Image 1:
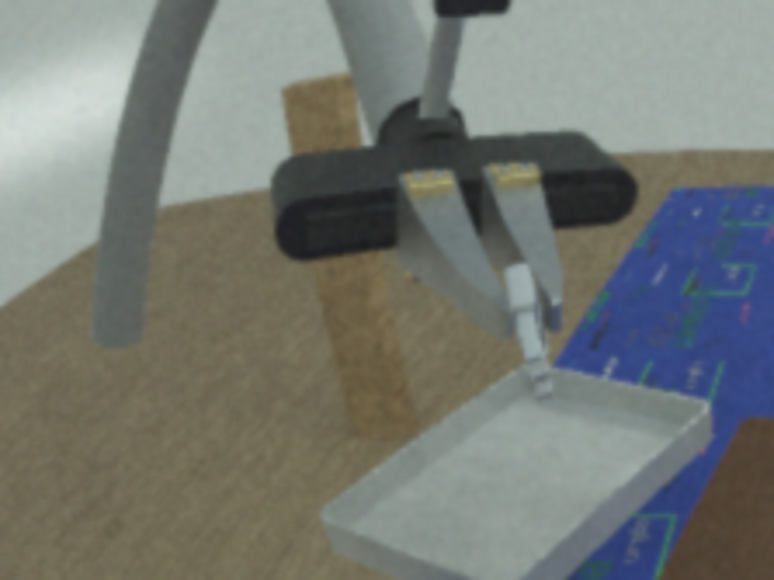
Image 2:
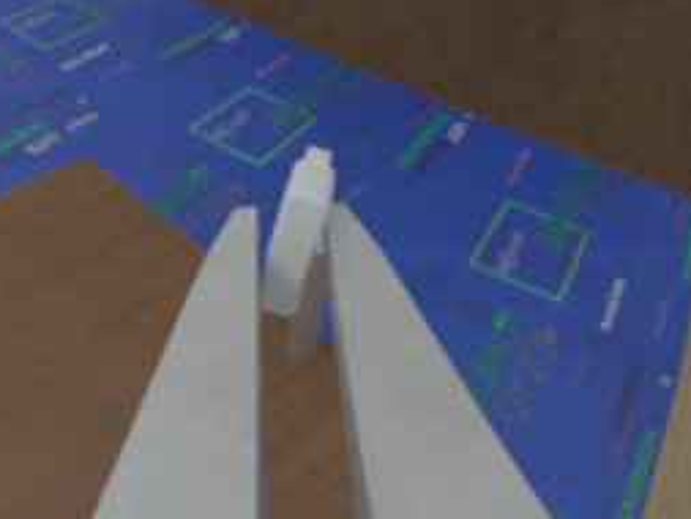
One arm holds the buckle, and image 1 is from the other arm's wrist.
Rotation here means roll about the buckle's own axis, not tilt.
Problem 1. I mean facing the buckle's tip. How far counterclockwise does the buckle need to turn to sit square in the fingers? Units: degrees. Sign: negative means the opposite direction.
-18

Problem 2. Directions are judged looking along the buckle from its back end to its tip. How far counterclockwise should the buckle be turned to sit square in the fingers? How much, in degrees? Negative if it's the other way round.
18

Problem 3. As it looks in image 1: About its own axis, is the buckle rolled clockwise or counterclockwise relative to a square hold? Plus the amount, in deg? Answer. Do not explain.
Counterclockwise, 18°

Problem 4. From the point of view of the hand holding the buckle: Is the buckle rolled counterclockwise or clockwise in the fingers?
Clockwise
